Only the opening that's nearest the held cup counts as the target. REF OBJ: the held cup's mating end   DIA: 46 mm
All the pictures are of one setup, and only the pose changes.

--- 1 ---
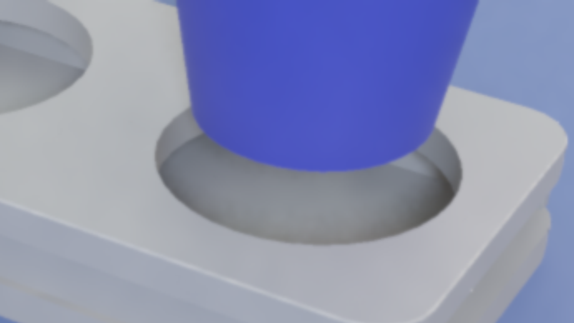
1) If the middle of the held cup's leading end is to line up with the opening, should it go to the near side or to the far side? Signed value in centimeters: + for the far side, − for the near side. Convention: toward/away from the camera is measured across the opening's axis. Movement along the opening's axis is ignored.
-0.27

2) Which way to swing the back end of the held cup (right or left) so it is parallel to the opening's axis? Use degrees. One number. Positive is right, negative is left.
0
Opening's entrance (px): (307, 159)
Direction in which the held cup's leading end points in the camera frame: [-0.01, 0.76, 0.64]

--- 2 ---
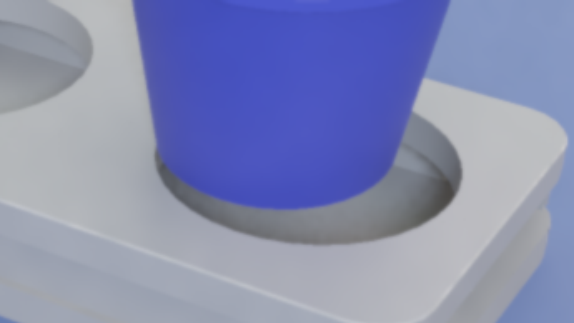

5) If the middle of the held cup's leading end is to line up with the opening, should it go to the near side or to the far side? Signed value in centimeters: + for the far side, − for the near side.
-0.24

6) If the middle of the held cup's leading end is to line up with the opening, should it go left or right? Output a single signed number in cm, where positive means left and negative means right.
-0.64

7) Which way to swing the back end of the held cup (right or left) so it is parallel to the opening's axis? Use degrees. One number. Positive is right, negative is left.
0
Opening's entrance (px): (307, 159)
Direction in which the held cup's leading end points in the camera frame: [0.00, 0.73, 0.68]

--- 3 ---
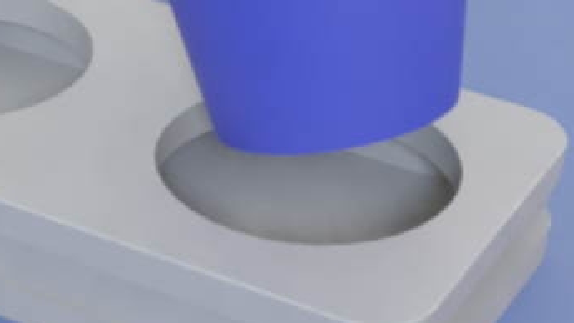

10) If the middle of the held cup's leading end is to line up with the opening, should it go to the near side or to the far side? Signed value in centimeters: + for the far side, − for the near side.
-0.30

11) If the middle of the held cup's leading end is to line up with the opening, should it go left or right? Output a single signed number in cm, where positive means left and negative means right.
0.43

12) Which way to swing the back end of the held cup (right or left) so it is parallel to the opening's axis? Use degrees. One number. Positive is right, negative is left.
13
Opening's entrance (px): (307, 159)
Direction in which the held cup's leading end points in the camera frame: [0.19, 0.88, 0.44]

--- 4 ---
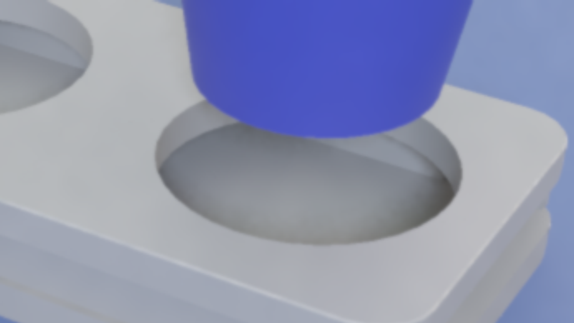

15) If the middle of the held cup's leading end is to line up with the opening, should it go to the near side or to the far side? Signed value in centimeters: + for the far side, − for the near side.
0.00

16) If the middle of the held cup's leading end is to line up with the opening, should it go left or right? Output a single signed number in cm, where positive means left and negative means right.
0.00

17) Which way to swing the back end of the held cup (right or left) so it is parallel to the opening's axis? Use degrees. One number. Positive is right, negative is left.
0
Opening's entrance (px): (307, 159)
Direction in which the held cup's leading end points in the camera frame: [-0.01, 0.76, 0.65]

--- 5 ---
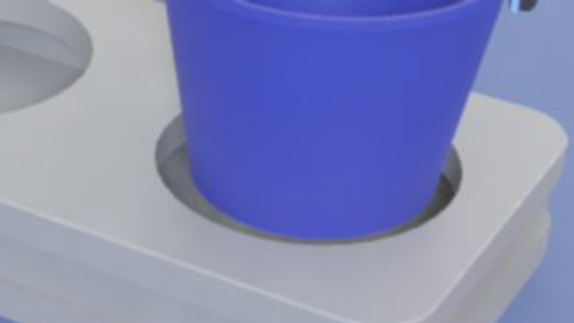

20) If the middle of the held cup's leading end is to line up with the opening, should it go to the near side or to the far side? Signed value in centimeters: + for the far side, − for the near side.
0.58

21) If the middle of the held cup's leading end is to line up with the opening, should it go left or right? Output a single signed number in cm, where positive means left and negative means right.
0.11

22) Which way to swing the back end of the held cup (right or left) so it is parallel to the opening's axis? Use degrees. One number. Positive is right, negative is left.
0
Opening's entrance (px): (307, 159)
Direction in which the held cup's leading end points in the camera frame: [0.00, 0.76, 0.65]

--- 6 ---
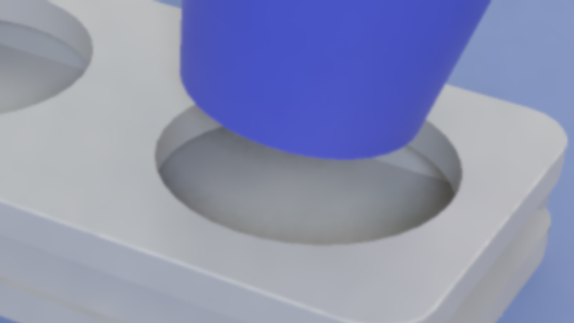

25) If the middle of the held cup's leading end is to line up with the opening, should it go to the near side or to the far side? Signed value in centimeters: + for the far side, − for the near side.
0.04

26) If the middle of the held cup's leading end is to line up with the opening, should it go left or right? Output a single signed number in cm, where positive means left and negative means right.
-0.25

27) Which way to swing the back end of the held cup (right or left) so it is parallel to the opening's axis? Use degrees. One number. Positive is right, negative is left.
-9
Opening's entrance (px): (307, 159)
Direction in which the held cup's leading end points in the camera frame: [-0.17, 0.75, 0.64]

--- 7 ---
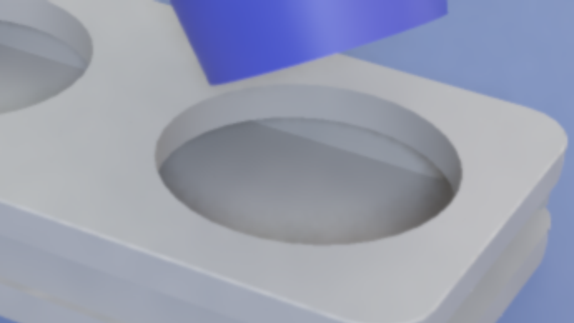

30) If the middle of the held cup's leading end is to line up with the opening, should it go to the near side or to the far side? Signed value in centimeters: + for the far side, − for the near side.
-0.95

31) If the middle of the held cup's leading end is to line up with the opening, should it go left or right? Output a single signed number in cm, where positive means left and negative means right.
0.16

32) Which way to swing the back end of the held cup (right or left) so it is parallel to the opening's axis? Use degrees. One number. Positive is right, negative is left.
21
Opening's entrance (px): (307, 159)
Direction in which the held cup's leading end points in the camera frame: [0.29, 0.93, 0.22]

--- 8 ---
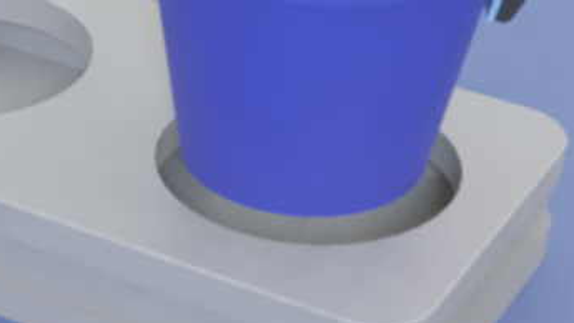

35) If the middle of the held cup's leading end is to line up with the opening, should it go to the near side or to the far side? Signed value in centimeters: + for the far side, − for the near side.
0.48

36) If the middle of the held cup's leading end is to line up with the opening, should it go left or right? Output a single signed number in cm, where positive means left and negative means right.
-0.11

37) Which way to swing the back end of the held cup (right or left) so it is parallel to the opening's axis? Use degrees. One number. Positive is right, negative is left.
0
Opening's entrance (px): (307, 159)
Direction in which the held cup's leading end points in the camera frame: [-0.01, 0.76, 0.65]
